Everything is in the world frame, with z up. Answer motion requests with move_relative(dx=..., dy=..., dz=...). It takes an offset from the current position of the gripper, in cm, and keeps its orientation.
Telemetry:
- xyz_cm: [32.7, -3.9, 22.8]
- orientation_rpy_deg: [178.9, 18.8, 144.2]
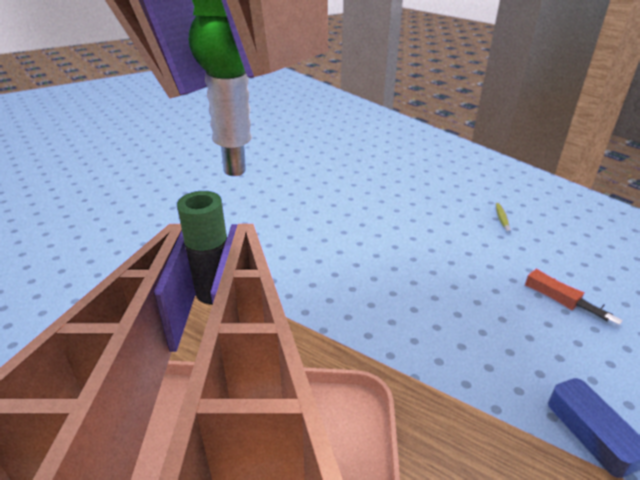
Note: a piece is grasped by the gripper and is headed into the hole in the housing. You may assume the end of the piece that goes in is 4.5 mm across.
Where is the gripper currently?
[32.7, -3.9, 22.8]
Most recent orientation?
[178.9, 18.8, 144.2]
